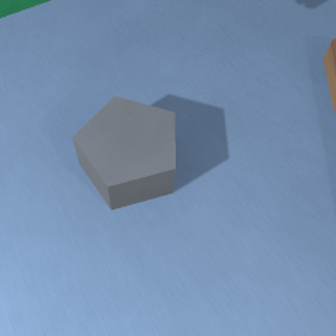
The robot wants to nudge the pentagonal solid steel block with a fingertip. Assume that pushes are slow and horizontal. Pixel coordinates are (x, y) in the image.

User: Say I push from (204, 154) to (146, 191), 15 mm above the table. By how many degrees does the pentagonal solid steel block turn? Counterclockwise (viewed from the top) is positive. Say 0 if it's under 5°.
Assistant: -37
